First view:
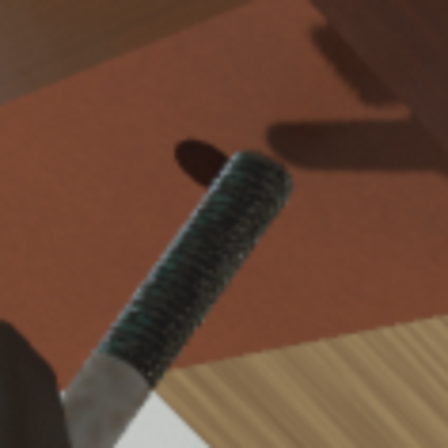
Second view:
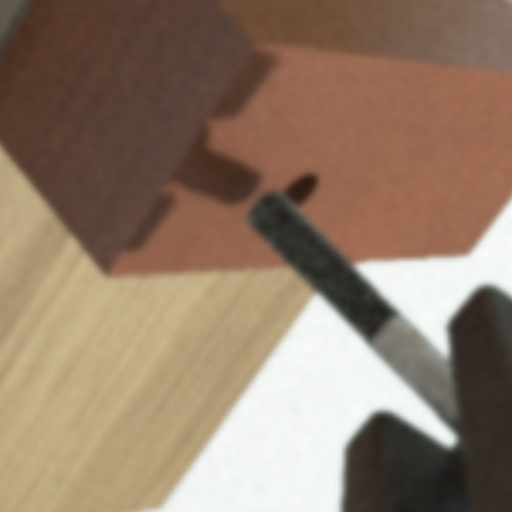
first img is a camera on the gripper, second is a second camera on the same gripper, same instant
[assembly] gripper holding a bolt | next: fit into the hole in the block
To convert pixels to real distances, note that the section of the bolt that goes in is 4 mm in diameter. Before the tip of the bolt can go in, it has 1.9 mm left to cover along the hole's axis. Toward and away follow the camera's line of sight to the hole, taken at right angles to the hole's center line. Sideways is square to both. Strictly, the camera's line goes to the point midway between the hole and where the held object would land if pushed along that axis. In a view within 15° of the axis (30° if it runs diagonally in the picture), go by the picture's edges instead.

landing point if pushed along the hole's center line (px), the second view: (249, 190)
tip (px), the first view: (265, 171)
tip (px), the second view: (263, 205)
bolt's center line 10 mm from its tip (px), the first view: (172, 302)
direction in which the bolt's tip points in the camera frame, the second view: [-0.65, -0.65, 0.38]
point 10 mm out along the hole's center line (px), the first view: (122, 288)
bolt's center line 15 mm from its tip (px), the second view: (385, 330)
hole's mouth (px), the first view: (207, 166)

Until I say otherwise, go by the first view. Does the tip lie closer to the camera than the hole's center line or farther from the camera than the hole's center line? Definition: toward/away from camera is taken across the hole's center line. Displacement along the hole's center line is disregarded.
closer

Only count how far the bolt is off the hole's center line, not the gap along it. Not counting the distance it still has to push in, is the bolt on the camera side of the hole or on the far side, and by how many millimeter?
On the camera side, 6 mm.
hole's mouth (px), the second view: (297, 193)
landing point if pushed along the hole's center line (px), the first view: (282, 147)
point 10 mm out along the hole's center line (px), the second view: (369, 272)

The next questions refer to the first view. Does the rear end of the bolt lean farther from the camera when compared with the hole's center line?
yes

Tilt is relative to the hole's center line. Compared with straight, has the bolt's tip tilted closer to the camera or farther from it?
Closer to the camera.
